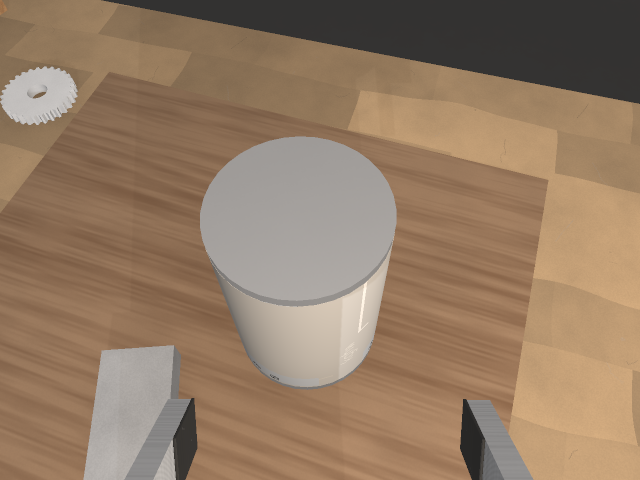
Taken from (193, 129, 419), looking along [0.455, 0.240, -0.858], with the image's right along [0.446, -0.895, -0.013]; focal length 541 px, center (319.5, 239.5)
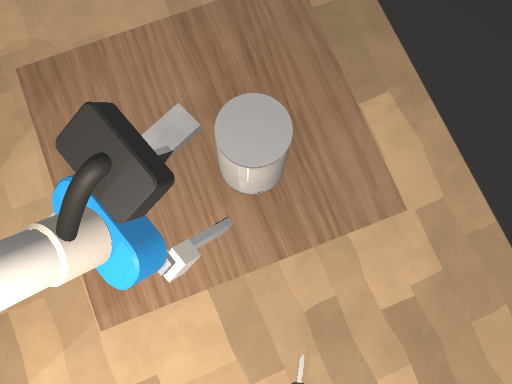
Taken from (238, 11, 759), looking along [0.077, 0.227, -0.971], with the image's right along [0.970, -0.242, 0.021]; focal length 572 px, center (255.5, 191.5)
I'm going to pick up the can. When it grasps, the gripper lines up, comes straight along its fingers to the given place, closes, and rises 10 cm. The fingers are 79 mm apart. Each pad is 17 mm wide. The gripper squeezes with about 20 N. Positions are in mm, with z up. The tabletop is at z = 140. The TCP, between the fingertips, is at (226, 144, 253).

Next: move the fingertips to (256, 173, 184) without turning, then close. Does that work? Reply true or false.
false

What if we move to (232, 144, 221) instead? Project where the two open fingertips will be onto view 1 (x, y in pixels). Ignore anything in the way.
(224, 427) and (448, 428)

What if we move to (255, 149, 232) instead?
(243, 355) and (464, 355)
